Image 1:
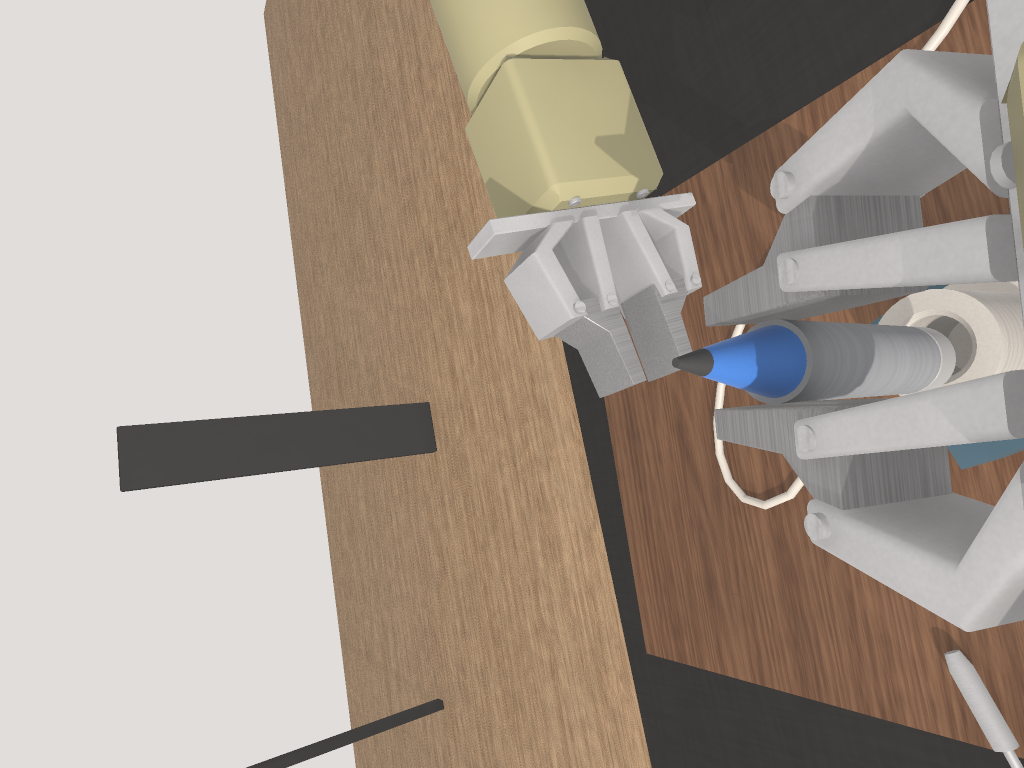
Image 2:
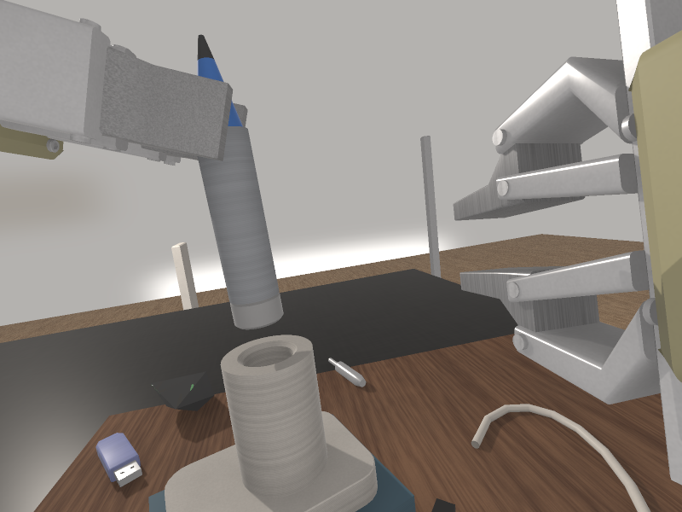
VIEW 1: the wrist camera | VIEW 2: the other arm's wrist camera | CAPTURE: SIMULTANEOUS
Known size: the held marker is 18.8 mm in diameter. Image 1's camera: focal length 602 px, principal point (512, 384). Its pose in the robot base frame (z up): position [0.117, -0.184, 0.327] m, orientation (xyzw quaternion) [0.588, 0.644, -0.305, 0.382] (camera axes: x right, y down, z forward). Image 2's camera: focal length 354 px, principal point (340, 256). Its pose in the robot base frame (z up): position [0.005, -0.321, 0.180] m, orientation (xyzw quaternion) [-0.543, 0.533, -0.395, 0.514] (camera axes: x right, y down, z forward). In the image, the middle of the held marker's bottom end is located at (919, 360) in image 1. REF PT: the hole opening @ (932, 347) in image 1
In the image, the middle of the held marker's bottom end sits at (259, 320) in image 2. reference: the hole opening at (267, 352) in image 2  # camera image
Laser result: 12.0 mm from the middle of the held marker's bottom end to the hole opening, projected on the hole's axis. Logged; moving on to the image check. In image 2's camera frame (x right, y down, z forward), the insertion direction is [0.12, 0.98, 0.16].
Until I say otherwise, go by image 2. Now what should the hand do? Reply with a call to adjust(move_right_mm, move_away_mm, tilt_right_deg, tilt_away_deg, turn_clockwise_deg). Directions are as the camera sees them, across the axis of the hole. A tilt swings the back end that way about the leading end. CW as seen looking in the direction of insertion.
adjust(0.9, -3.7, 2, 1, 0)
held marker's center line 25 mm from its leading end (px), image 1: (875, 360)
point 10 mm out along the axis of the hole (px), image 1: (915, 348)
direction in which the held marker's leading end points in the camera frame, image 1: [0.83, -0.03, 0.55]
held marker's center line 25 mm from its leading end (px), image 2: (246, 258)
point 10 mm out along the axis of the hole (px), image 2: (263, 328)
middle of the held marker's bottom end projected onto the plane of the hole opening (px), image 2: (264, 349)
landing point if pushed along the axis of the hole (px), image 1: (939, 358)

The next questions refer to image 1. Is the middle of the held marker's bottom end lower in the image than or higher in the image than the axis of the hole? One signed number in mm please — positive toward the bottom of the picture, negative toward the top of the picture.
3.4

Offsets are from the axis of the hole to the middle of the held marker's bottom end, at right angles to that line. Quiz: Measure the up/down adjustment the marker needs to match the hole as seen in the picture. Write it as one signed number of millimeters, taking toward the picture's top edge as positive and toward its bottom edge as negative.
+3.4 mm
